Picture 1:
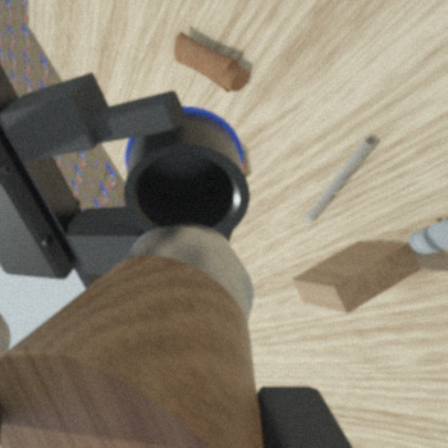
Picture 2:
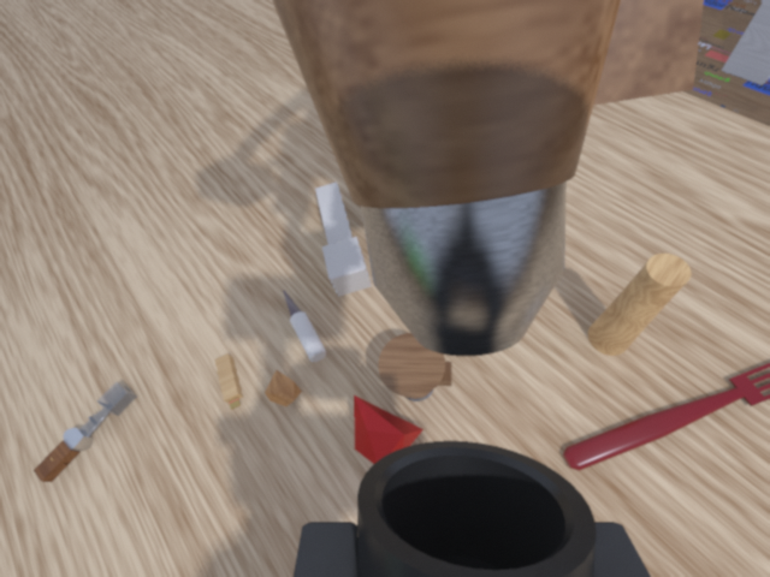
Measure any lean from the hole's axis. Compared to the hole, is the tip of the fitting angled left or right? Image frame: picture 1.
Right.
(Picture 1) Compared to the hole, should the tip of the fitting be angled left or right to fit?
Left.
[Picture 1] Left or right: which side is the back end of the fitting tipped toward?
Left
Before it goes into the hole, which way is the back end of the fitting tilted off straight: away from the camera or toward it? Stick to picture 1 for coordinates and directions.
The back end is tilted 4° toward the camera.
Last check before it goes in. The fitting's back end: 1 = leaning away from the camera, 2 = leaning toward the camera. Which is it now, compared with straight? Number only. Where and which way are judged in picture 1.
2
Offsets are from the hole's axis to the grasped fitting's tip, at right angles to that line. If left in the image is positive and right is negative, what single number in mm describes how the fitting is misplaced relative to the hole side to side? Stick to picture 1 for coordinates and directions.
-2.0 mm
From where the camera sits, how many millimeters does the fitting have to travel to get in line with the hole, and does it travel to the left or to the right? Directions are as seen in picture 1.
2.0 mm, to the left
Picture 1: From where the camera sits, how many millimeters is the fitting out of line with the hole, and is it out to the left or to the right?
2.0 mm, to the right
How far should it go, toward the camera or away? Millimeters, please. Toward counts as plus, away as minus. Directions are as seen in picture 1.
-0.9 mm
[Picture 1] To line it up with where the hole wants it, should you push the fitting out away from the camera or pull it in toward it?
Push out
